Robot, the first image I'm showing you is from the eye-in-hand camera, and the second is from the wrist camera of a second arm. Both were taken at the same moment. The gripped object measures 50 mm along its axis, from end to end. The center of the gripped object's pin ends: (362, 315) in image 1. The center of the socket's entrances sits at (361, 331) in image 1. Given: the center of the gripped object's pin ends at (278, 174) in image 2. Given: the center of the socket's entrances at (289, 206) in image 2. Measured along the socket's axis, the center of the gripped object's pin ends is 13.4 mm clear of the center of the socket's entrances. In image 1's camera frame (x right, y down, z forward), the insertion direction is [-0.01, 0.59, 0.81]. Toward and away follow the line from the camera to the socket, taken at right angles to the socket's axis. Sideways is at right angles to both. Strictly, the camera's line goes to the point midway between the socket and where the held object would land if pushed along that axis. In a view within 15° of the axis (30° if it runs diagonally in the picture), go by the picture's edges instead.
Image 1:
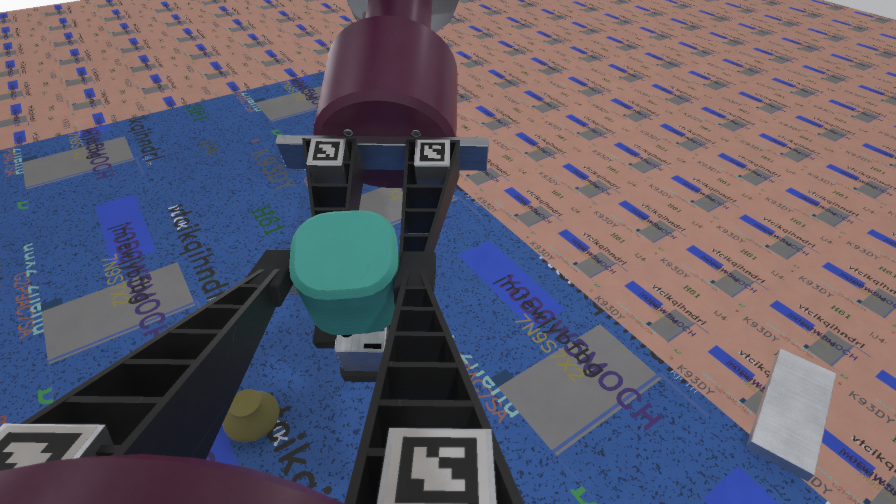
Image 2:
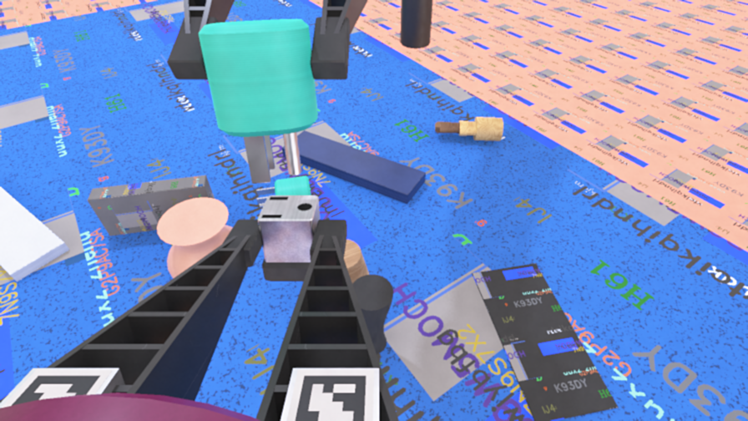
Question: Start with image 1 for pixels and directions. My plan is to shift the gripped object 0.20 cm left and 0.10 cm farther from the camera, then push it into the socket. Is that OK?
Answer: Not yet. Tilt the gripped object's tail end 6° farther from the camera, pivoting on its tip. Twist it 7° clockwise, as seen from its tail end. Then make that move, and push it straight in.
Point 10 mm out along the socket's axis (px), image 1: (357, 319)
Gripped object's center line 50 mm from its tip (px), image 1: (343, 250)
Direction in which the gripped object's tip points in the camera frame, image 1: [-0.04, 0.51, 0.86]
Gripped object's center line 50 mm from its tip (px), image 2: (255, 23)
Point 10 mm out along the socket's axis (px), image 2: (286, 183)
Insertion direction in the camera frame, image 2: [0.00, 0.85, 0.53]
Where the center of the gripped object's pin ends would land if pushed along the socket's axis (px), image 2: (283, 206)
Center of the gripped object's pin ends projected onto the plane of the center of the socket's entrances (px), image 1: (367, 331)
